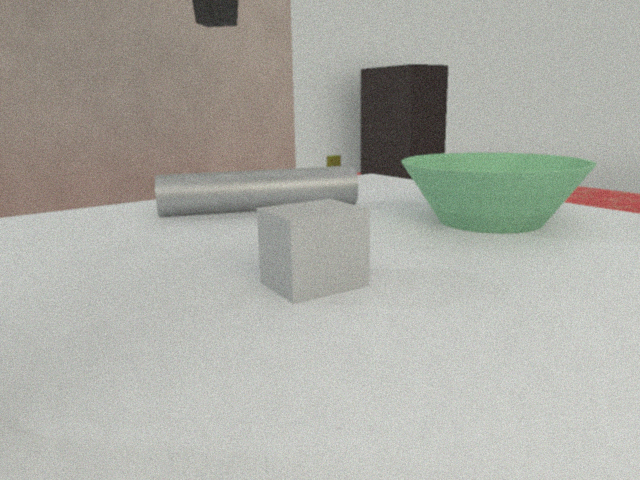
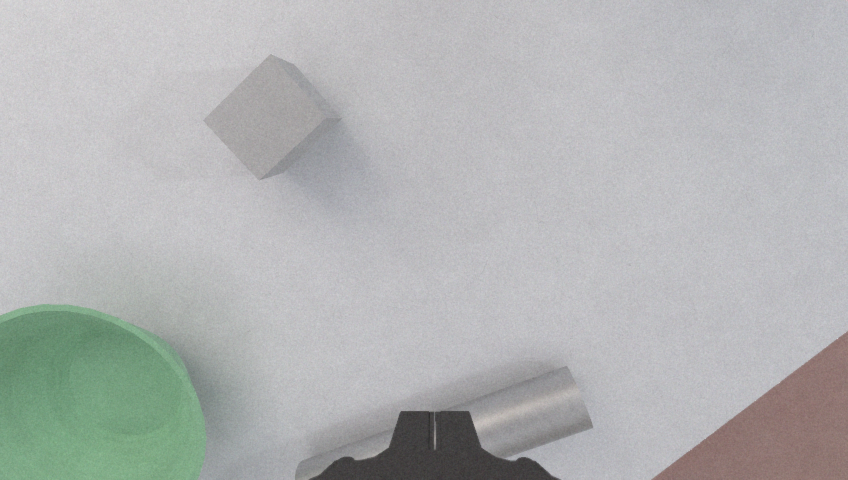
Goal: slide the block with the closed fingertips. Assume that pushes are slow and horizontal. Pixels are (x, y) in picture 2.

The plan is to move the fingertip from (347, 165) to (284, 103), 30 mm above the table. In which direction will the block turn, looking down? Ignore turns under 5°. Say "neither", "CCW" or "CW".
CCW
